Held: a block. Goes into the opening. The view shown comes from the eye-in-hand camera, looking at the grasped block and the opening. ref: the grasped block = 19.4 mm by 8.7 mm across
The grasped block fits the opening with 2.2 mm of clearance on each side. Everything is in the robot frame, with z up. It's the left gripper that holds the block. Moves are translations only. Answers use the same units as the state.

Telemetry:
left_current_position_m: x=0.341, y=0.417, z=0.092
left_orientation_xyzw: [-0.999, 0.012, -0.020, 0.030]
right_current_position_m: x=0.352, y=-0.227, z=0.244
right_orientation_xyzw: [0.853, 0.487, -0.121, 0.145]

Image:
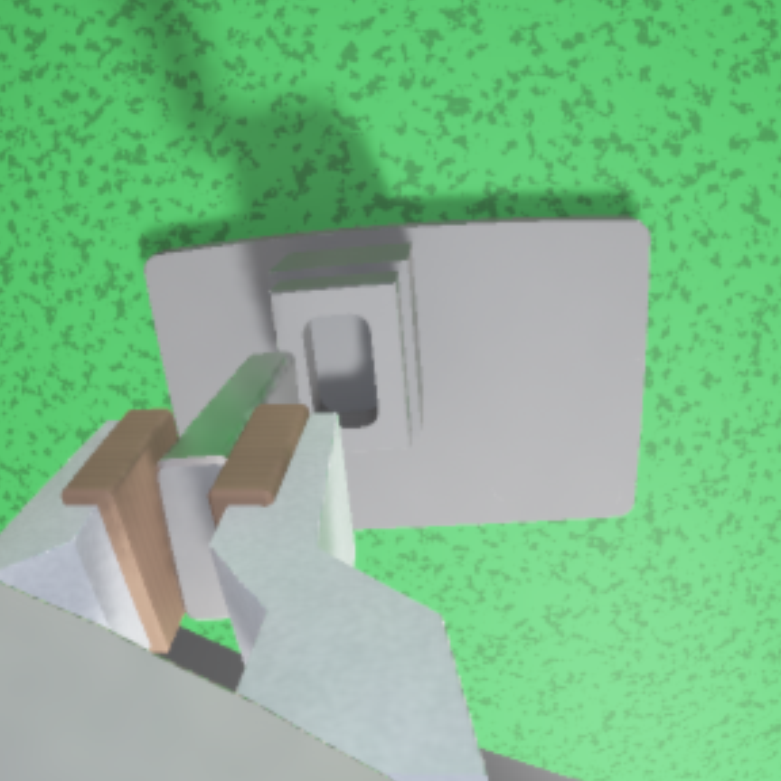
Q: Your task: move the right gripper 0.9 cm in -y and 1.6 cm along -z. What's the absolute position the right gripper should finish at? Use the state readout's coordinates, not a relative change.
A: x=0.352, y=-0.236, z=0.228
